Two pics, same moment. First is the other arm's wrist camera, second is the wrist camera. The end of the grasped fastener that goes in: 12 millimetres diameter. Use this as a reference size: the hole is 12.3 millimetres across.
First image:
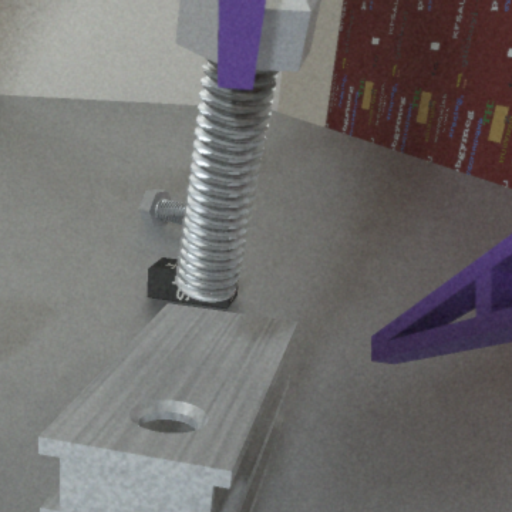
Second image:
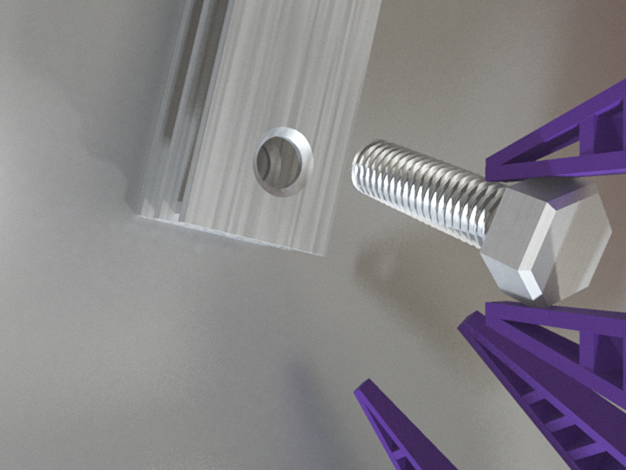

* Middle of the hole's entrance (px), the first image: [168, 415]
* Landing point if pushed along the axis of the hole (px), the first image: [195, 419]
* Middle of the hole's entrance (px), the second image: [283, 162]
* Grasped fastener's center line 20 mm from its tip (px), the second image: [439, 194]
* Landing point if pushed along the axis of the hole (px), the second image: [303, 166]
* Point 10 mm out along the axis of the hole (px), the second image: [306, 161]
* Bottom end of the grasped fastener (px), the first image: [206, 285]
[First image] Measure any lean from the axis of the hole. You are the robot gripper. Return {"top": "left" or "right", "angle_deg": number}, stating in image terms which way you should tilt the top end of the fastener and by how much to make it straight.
{"top": "left", "angle_deg": 3.7}
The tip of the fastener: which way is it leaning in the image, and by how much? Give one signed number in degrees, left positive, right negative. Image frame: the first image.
3.7°
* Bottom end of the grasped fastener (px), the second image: [372, 166]
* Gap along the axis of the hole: 27.3 mm
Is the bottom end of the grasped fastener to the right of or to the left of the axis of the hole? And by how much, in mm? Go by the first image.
Right, 5.4 mm
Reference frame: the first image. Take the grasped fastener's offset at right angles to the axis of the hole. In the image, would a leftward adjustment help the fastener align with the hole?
Yes
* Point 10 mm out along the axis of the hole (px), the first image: [171, 369]
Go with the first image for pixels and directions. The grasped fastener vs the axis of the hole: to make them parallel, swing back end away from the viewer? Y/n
Yes
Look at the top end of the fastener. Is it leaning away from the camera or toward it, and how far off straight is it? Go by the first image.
Toward the camera, 15.3 degrees
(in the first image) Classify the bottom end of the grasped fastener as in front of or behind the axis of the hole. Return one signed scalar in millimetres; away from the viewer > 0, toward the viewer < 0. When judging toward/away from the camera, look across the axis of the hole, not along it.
-0.8
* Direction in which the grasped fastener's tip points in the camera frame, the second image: [-0.56, -0.33, 0.76]
